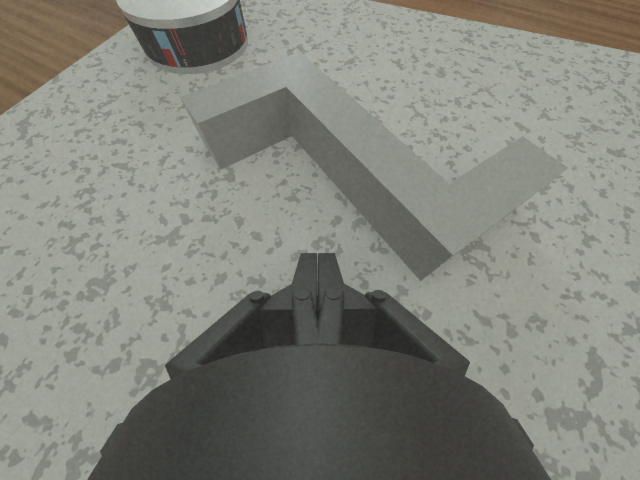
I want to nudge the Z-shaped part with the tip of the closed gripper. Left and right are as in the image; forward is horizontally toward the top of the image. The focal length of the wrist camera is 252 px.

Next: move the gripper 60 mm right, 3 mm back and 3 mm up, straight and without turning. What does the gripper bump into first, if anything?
The Z-shaped part

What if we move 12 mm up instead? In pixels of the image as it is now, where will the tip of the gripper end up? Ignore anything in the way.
(317, 259)
